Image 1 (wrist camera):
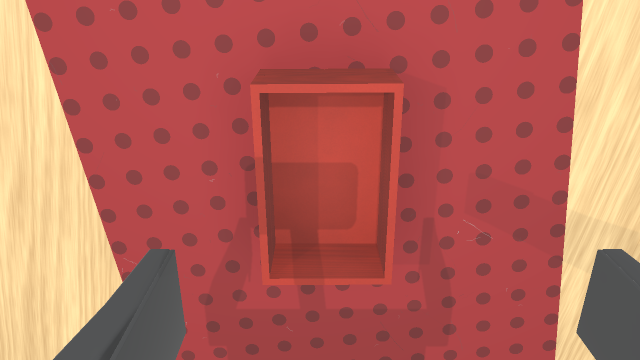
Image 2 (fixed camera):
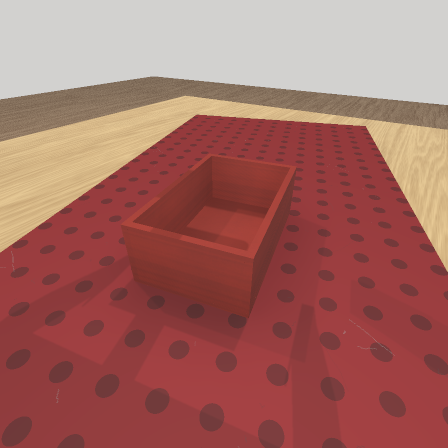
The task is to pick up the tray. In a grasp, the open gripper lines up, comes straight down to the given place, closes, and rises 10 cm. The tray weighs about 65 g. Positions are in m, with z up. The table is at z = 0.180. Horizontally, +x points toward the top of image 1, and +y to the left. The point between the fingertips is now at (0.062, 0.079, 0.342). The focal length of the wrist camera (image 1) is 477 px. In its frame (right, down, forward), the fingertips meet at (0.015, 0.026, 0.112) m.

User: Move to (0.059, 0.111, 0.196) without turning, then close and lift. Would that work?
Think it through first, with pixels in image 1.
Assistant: Open fingertips: (196, 126) and (378, 126)
Their height above the table: 0.016 m
Way in: a finger hits the tray at (393, 117).
Answer: No.

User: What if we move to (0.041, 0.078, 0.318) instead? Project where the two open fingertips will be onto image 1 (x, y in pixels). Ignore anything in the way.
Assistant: (215, 299) and (533, 299)

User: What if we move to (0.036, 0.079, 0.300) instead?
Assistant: (224, 280) and (506, 280)

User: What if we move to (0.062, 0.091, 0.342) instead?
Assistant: (129, 292) and (534, 292)

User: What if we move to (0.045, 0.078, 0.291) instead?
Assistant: (228, 242) and (501, 242)

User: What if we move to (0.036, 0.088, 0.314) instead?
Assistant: (186, 305) and (493, 305)
